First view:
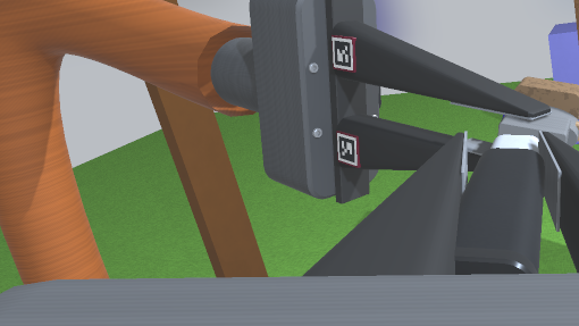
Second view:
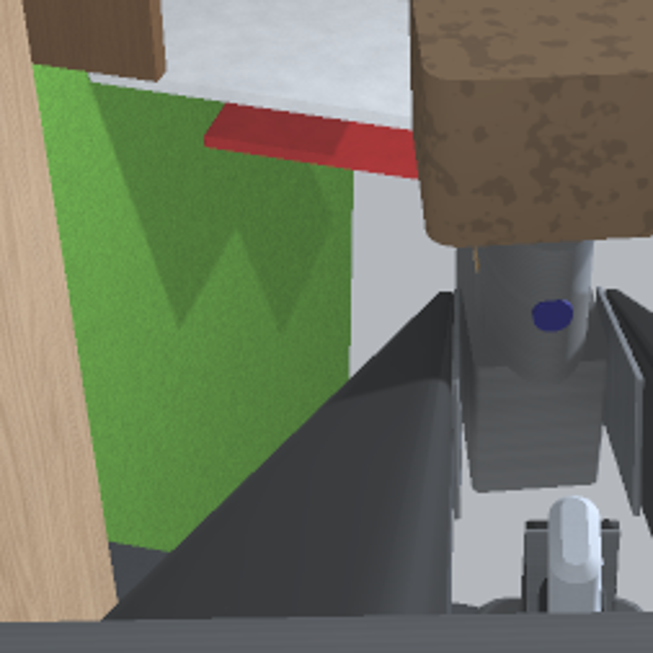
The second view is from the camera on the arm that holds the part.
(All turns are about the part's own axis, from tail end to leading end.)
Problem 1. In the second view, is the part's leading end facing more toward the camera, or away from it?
away
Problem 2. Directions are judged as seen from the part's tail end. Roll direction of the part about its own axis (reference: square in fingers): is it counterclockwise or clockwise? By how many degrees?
counterclockwise, 6 degrees
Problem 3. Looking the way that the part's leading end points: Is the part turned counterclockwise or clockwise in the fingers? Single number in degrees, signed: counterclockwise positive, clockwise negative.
6
